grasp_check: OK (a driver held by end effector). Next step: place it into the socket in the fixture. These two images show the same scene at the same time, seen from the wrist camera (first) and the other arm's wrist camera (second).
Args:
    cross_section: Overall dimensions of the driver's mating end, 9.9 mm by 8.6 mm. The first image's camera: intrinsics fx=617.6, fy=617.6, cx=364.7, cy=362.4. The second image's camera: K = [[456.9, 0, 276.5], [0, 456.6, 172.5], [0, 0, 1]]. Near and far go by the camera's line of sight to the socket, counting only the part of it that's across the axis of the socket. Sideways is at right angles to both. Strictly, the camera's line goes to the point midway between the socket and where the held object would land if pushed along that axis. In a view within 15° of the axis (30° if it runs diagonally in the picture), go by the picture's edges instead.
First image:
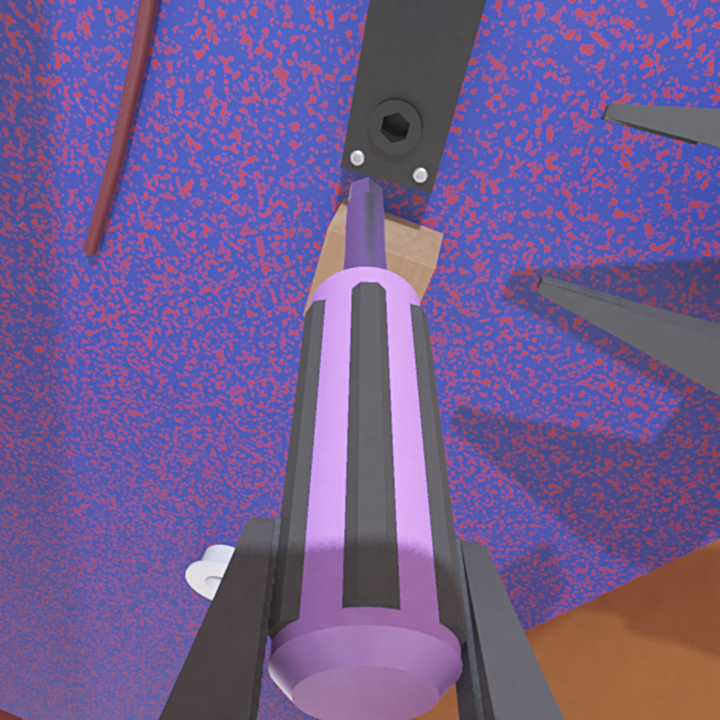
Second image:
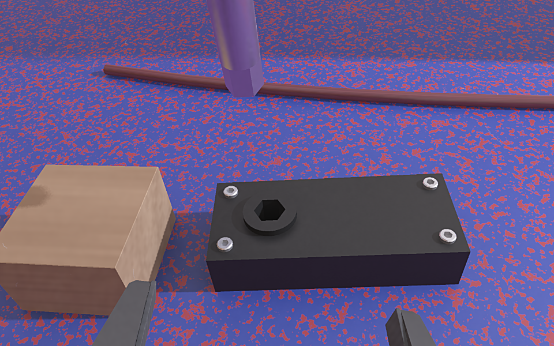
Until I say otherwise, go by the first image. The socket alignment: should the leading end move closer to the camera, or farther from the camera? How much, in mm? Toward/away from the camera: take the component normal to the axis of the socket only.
closer, 2.3 mm
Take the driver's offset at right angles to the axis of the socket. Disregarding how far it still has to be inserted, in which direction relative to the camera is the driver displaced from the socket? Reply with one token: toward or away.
away
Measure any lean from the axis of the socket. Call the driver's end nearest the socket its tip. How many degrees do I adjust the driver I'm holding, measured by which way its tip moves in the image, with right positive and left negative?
11°
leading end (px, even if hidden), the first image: [365, 192]
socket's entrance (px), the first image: [395, 128]
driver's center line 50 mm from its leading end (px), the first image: [365, 297]
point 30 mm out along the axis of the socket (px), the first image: [378, 160]
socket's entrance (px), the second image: [269, 209]
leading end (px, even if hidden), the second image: [245, 86]
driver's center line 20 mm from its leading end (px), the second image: [233, 21]
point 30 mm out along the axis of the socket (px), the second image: [261, 140]
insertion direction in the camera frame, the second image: [0.07, 0.72, 0.69]
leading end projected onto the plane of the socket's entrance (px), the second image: [262, 210]
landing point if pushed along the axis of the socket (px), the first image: [393, 135]
